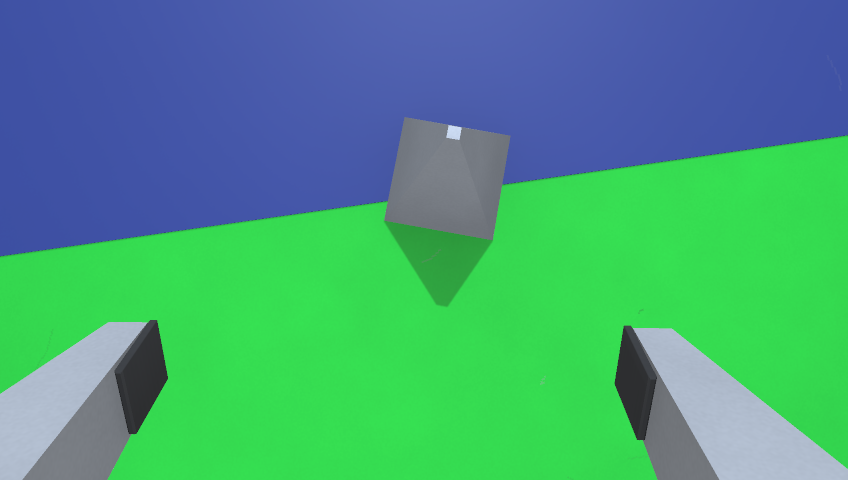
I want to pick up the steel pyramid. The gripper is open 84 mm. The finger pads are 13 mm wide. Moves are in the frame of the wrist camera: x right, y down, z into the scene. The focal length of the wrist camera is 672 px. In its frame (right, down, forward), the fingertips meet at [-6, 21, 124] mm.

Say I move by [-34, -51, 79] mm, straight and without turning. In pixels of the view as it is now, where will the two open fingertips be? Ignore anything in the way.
[152, 136] and [430, 139]

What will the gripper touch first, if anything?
The steel pyramid

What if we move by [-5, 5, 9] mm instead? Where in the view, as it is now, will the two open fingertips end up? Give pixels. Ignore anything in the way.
[154, 369] and [579, 374]

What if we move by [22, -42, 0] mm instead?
[281, 121] and [736, 126]

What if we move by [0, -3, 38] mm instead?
[224, 311] and [573, 315]
